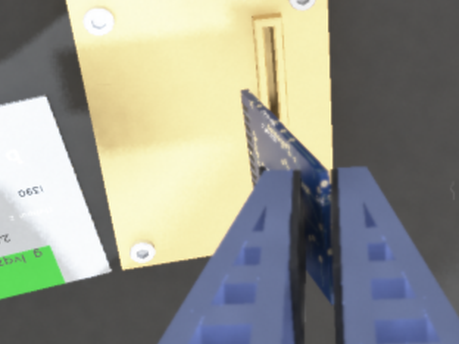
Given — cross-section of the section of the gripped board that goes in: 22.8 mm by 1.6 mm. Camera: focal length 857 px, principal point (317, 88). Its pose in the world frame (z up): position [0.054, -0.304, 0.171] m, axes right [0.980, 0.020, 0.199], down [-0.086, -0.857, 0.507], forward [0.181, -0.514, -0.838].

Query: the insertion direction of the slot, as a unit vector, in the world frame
[0.00, 0.00, -1.00]
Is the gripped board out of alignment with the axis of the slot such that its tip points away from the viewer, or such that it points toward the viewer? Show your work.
Tip at (250, 144)
30 mm back along its center line: (308, 213)
If it were straight, that would be at (275, 250)
The difference has a component of 21.5 px toward the viewer
At about 4.74 px/mm, that's 21.5 / 4.74 = 4.5 mm
Its tail end leans asin(4.5 / 30) = 9° that way, so its tip points away from the viewer
Final answer: away
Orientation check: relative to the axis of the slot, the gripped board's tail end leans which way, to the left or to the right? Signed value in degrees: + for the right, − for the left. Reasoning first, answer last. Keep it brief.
Tip at (250, 144)
30 mm back along its center line: (308, 213)
If it were straight, that would be at (275, 250)
The difference has a component of 41.0 px to the right
At about 6.28 px/mm, that's 41.0 / 6.28 = 6.5 mm
Its tail end leans asin(6.5 / 30) = 13° that way, so its tip points to the left
Final answer: 13
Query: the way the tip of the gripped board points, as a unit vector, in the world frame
[-0.18, -0.19, -0.96]
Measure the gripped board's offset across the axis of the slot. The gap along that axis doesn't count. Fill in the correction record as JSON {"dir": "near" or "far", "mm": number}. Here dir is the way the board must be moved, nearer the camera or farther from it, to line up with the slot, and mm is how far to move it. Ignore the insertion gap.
{"dir": "far", "mm": 1.8}
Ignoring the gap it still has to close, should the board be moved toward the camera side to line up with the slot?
No
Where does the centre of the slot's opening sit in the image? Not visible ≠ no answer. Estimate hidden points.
(272, 76)
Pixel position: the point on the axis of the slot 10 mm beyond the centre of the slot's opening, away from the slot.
(279, 100)
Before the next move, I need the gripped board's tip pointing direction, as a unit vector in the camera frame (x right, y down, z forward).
[-0.37, -0.31, 0.88]
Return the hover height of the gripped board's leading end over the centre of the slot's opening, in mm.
25.1 mm
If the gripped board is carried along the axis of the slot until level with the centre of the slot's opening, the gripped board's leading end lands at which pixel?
(235, 78)
